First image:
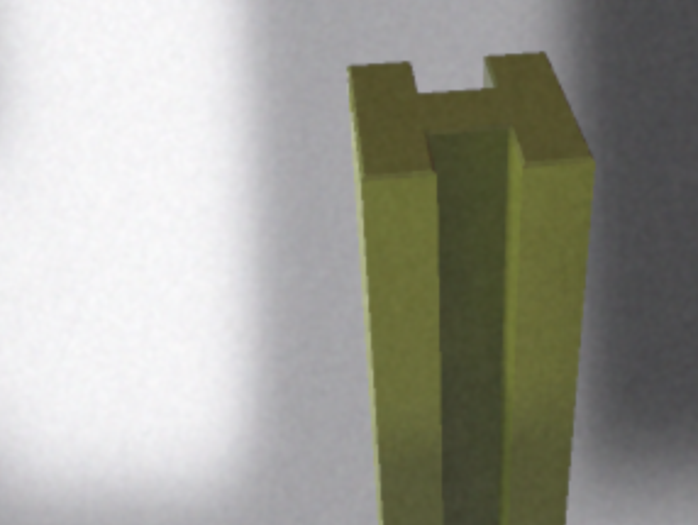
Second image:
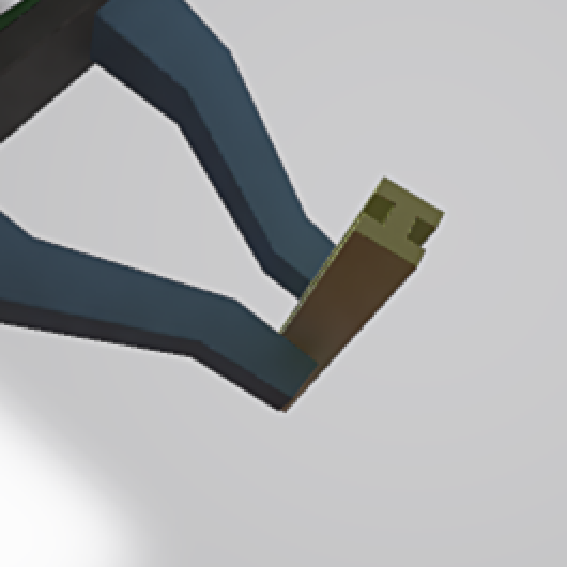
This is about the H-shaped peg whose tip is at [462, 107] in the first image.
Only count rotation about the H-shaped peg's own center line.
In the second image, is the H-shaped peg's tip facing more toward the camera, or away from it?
toward

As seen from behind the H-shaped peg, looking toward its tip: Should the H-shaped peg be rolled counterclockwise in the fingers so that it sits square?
yes

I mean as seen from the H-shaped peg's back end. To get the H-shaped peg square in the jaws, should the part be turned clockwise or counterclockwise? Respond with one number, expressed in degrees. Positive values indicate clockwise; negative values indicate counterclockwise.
-8

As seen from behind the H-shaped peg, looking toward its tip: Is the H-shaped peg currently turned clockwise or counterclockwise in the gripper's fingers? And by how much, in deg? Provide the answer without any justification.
clockwise, 8°
